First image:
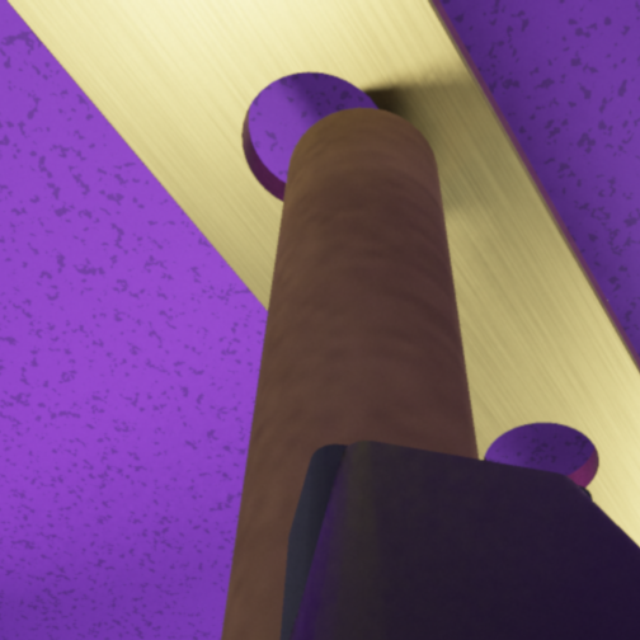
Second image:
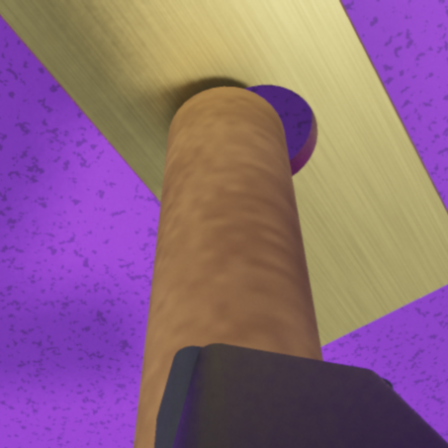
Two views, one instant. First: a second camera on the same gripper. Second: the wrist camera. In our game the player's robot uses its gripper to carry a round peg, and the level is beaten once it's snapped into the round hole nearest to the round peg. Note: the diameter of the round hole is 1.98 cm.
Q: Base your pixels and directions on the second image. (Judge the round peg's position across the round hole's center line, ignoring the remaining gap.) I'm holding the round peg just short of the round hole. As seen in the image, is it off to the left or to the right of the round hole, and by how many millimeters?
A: To the left, 6.0 mm
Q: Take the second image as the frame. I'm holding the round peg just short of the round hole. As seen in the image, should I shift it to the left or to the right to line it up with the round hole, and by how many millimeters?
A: To the right, 6.0 mm
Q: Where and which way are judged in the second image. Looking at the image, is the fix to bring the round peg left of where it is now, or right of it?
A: The fix is to bring it right.
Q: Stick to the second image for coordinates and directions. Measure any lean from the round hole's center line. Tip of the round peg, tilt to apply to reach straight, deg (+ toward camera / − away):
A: 2°
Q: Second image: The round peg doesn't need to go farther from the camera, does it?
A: Yes, it does.
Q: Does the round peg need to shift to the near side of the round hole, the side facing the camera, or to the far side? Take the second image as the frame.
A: far
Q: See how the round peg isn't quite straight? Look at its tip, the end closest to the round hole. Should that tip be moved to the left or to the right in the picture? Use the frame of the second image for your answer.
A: Left
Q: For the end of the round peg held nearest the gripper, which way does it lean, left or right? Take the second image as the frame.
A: left
